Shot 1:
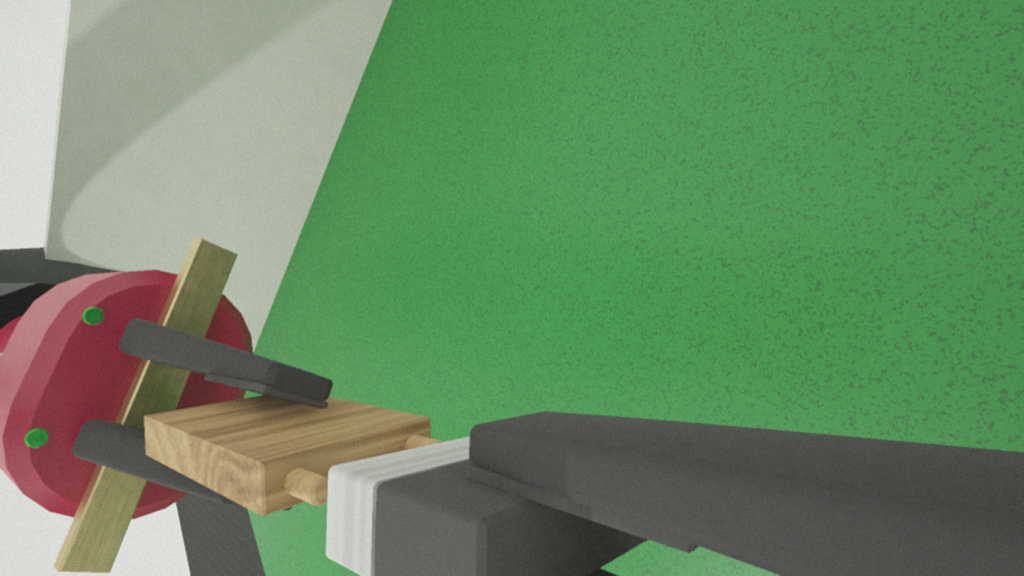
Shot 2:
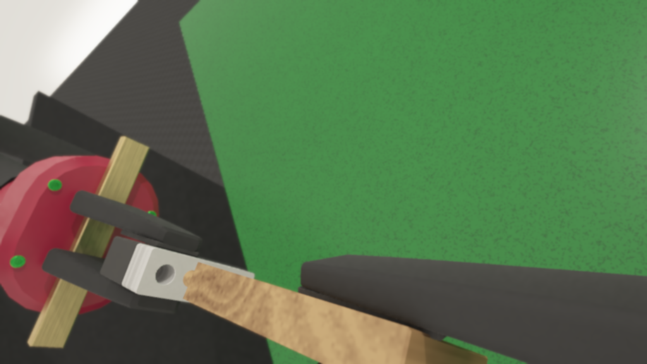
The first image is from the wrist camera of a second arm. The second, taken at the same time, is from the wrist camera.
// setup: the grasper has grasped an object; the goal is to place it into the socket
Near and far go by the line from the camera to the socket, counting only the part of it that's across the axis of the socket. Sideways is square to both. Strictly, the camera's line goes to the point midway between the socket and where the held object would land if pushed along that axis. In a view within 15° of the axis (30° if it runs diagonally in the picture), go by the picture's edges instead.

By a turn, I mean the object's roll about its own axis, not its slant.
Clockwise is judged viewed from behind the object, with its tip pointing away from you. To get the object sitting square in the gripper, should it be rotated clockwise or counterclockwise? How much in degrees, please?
Counterclockwise, 23°
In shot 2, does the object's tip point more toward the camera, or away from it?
Away
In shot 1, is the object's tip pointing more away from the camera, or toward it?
Toward
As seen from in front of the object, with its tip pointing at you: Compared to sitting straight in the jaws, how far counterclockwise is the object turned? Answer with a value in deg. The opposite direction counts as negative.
+23
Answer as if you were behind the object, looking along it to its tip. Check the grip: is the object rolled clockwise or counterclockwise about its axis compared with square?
Clockwise
